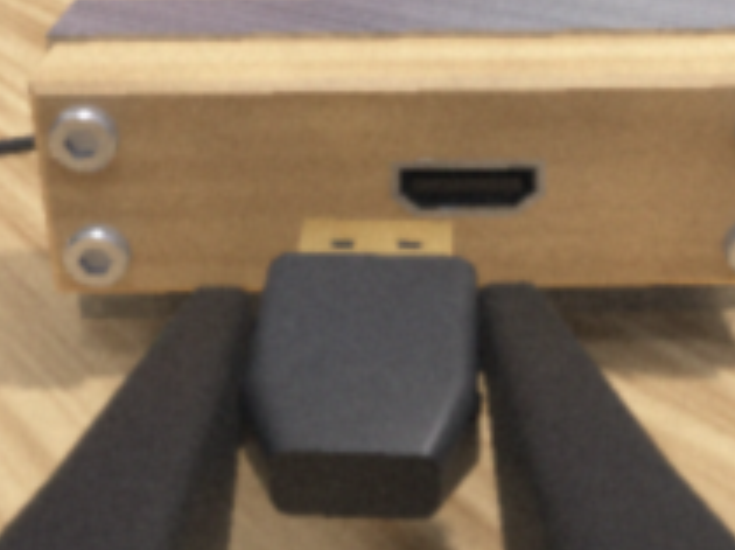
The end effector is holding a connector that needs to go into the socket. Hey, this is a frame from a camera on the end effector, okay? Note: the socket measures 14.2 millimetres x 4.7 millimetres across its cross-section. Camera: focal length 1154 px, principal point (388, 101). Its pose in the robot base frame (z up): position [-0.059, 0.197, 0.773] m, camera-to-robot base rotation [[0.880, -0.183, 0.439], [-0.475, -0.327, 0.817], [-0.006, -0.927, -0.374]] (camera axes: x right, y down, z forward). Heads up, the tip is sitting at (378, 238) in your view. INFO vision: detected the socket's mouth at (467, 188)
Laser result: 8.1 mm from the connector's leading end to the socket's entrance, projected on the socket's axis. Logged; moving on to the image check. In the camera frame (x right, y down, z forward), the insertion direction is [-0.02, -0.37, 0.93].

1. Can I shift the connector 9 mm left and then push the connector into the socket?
No. That move goes the wrong way. Swing the connector's back end 4° right and 5° to the near side, pivoting on its tip. Shift the connector 9 mm right. Then push it straight in.

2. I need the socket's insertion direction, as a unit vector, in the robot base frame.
[0.46, 0.89, 0.00]

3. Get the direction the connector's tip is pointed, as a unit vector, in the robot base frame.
[0.51, 0.85, 0.09]

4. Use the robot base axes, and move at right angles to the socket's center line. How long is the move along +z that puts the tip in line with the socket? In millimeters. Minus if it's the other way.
1
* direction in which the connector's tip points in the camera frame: [0.05, -0.46, 0.89]
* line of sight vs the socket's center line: 27°
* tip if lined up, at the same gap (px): (474, 225)
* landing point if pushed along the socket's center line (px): (377, 200)
